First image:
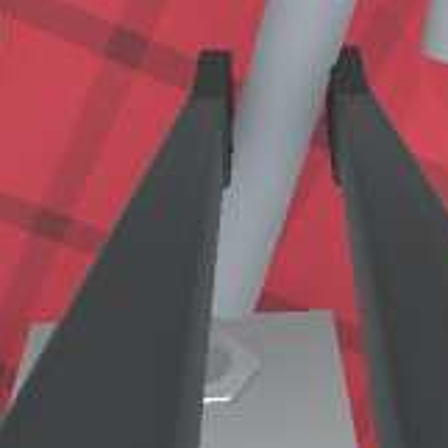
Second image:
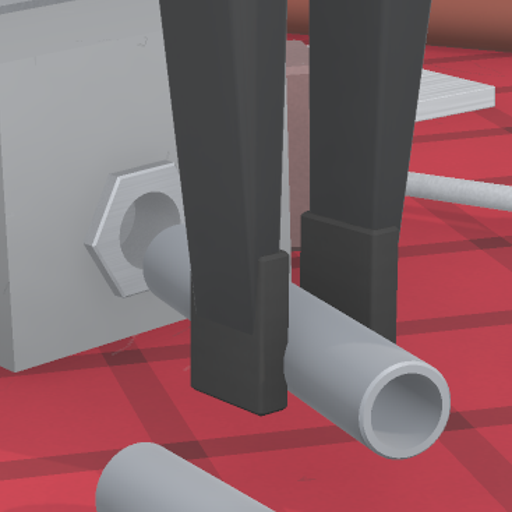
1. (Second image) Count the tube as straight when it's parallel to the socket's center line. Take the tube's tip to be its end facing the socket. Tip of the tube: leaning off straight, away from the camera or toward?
Away

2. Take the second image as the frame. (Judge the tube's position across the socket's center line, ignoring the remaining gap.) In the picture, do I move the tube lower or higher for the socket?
Move it higher in the picture.

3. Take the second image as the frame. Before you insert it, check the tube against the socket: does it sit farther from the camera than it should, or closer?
Closer

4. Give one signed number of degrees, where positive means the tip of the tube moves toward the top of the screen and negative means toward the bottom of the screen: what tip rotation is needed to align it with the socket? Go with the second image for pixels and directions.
-7

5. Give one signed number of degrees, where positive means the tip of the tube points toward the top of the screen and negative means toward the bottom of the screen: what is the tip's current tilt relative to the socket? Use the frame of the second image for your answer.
7

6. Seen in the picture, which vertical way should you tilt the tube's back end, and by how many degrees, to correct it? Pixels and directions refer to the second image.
Up, 7°
